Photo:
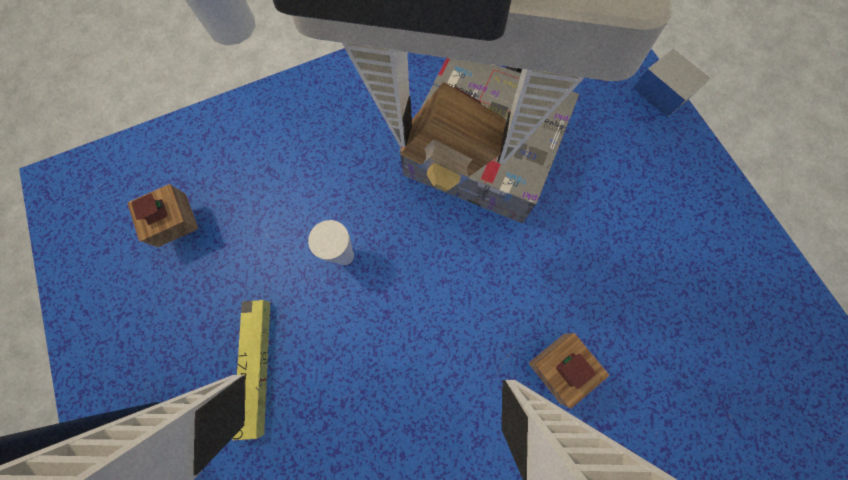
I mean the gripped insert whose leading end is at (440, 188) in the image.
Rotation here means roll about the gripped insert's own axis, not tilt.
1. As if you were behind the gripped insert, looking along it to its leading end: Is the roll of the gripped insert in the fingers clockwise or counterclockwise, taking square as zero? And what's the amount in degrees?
counterclockwise, 29°
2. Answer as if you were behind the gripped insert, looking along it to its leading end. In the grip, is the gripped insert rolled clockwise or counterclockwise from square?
counterclockwise
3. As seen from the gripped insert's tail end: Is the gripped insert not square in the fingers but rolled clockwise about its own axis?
no
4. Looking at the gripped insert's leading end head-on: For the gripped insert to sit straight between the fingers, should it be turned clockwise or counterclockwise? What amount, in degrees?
counterclockwise, 29°
